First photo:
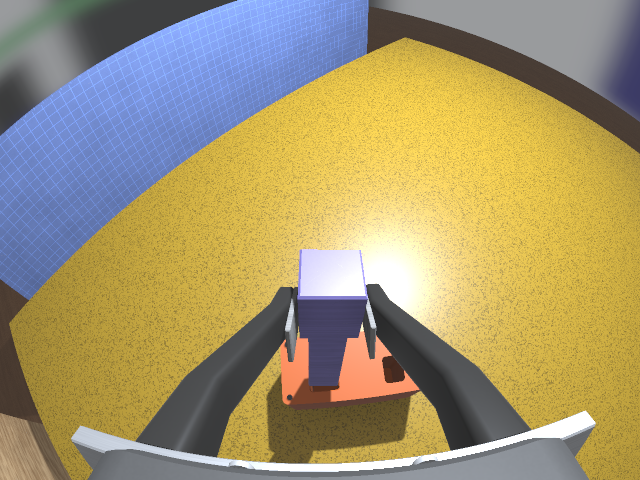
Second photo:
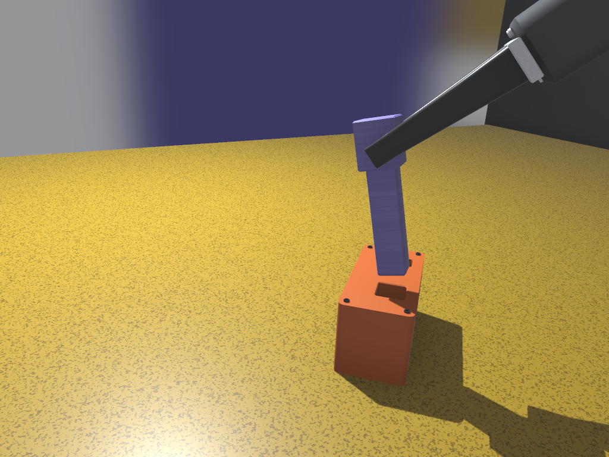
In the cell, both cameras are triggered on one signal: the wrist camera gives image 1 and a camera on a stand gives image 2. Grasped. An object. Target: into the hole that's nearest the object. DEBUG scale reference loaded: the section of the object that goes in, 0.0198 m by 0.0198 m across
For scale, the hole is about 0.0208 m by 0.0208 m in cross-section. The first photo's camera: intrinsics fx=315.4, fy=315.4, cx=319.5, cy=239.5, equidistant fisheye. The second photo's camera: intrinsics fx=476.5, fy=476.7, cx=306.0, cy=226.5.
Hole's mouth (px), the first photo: (323, 377)
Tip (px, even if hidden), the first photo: (323, 373)
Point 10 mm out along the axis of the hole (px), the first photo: (323, 374)
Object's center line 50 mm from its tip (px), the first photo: (326, 339)
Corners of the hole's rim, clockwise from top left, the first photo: (308, 364), (336, 362), (339, 389), (310, 391)
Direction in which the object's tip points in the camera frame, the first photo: [-0.03, 0.73, 0.68]
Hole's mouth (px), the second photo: (391, 290)
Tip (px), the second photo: (393, 271)
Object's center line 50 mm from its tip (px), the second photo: (386, 203)
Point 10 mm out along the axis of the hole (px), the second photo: (392, 278)
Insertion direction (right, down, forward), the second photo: [-0.04, 0.93, 0.37]
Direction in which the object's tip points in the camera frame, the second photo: [0.14, 0.96, 0.23]
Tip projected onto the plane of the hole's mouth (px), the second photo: (391, 290)
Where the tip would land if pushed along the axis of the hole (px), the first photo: (323, 377)

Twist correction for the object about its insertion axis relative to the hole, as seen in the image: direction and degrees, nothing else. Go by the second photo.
counterclockwise 3.7°

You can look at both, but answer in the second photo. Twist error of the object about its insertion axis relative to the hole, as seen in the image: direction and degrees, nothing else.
clockwise 3.7°

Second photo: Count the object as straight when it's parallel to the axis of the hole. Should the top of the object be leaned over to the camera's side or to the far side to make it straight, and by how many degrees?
To the camera's side, 5.8 degrees.

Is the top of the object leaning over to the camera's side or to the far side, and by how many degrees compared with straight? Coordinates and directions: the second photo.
To the far side, 5.8 degrees.

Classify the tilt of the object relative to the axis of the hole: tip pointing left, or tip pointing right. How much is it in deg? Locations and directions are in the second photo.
Right, 11.6°

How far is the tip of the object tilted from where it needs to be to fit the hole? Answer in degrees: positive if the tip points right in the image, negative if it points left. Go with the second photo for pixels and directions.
+11.6°

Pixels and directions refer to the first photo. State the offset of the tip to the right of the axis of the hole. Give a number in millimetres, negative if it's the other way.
0
